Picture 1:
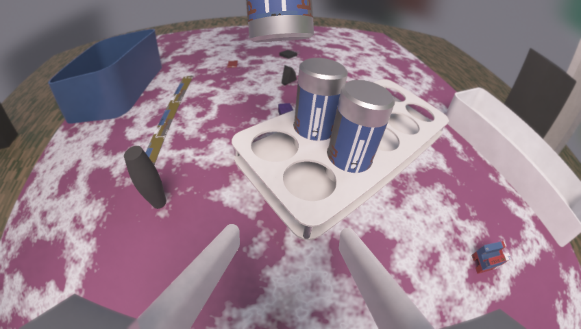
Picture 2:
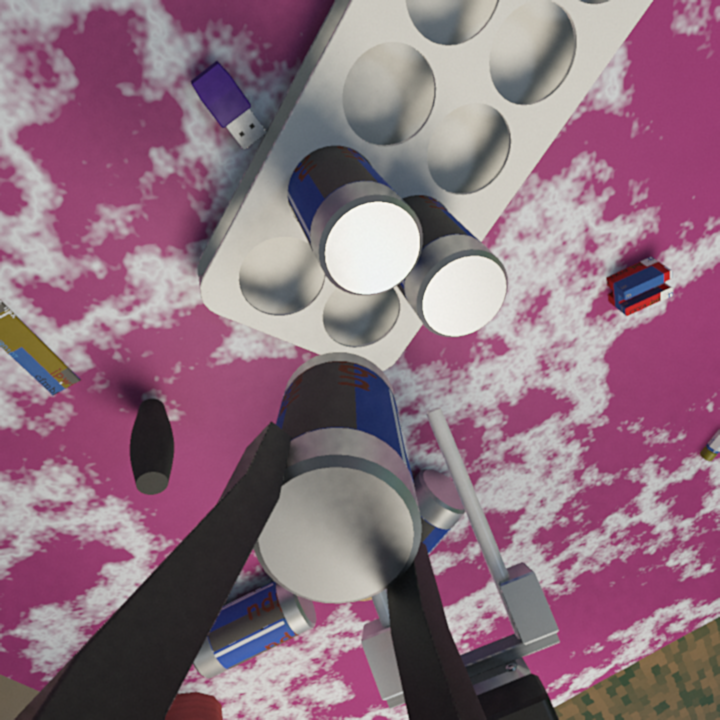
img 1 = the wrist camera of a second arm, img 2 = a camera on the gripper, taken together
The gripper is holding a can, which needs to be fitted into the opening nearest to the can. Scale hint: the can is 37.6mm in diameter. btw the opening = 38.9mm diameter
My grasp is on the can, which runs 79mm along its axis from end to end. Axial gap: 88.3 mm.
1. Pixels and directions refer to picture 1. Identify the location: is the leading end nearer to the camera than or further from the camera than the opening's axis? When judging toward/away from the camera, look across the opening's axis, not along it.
Nearer
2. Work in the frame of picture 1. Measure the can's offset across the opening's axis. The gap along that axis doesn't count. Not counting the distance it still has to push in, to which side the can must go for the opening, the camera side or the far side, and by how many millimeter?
To the far side, 5.3 mm.
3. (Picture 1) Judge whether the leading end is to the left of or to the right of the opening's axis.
Right
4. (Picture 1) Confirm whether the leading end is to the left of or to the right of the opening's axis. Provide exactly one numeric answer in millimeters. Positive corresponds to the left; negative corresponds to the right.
-2.2
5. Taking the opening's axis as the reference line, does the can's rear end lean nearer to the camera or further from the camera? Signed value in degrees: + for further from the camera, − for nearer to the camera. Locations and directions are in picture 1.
20.9
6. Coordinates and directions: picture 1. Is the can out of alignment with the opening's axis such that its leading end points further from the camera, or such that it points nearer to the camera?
Nearer
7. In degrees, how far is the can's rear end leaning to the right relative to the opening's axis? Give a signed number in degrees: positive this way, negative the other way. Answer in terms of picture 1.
-6.7
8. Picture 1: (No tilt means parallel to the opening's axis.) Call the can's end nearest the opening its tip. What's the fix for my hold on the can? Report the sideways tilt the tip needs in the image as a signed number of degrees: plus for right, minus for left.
-6.7°
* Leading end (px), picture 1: (282, 39)
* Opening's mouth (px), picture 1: (274, 144)
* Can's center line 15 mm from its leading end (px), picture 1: (280, 15)
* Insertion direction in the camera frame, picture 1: [-0.05, 0.69, 0.72]
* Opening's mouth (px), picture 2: (282, 277)
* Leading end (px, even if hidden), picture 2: (339, 403)
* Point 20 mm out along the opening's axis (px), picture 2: (290, 299)
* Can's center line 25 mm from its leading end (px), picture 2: (338, 434)
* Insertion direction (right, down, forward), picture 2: [-0.27, -0.55, 0.79]
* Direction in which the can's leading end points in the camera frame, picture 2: [-0.02, -0.30, 0.95]
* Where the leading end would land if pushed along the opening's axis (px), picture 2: (292, 285)
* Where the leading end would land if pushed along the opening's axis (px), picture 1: (277, 149)
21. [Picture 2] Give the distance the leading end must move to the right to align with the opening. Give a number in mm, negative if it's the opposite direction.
-2.7
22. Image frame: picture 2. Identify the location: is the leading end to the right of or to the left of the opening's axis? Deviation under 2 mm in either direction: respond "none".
Right
